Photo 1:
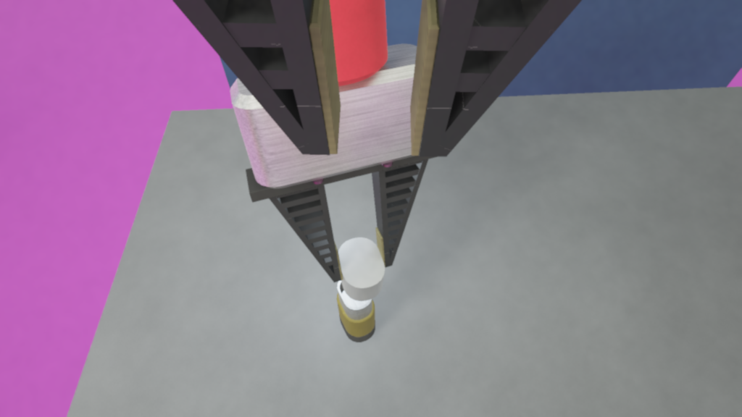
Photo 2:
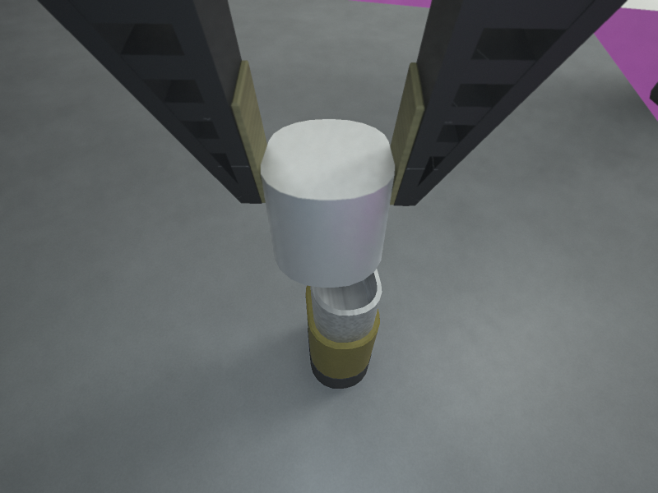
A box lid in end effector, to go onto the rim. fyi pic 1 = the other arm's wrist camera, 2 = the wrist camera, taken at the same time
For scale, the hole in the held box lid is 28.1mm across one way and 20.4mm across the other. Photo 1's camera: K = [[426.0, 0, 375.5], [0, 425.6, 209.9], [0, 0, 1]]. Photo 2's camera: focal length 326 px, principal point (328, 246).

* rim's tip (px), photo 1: (354, 291)
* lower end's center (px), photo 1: (360, 276)
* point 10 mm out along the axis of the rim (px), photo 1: (353, 284)
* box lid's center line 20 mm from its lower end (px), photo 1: (361, 263)
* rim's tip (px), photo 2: (344, 273)
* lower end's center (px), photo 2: (328, 236)
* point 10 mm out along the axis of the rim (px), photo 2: (346, 251)
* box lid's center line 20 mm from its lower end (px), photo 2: (328, 164)
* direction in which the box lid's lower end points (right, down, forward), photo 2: [0.00, 0.73, 0.69]
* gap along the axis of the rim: 16.3 mm
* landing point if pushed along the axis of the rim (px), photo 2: (327, 274)
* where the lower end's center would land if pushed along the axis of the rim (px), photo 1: (361, 288)
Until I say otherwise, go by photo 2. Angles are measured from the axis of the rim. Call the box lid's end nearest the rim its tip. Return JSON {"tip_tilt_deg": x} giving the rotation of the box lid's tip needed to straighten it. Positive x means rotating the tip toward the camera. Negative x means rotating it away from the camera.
{"tip_tilt_deg": -6}
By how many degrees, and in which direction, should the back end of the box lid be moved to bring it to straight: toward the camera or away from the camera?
6°, toward the camera
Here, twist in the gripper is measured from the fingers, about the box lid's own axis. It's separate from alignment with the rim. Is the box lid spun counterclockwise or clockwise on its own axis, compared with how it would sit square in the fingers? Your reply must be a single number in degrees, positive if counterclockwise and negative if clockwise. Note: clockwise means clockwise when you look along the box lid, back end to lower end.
0
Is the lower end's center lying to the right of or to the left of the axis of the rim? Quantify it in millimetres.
left, 4.8 mm
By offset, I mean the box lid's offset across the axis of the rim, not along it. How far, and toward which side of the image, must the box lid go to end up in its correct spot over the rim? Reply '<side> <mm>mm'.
right 4.8mm
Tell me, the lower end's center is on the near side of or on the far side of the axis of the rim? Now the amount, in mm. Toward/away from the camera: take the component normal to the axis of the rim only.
near side, 0.8 mm
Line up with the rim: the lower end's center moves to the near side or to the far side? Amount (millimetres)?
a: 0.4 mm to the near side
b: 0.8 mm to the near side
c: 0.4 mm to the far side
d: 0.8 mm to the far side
d
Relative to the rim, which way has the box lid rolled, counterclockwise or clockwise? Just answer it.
clockwise
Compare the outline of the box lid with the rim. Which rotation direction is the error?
Clockwise
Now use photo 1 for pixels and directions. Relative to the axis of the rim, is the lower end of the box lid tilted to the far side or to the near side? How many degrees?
far side, 6 deg
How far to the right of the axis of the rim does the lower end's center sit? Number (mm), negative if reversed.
4.6
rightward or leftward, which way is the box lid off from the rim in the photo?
rightward
